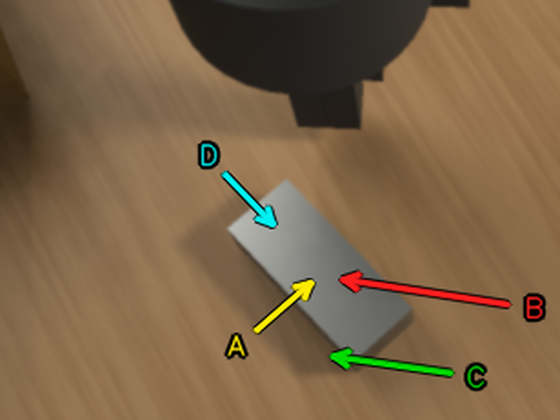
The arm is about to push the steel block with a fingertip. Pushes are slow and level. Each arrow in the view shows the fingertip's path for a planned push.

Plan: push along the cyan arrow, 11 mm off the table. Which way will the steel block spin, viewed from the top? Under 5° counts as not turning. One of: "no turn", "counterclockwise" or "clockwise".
no turn
